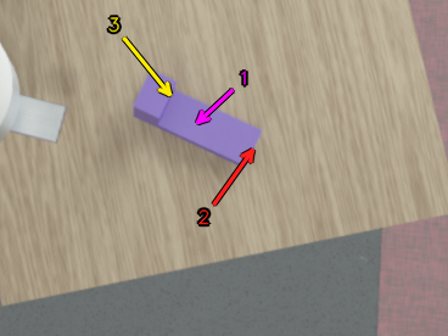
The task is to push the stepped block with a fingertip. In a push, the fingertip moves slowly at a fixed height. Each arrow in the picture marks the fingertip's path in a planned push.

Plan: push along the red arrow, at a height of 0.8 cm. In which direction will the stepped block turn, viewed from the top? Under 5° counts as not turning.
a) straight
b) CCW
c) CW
b

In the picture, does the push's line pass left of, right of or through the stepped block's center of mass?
Right of it

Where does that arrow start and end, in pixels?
From (214, 203) to (252, 150)
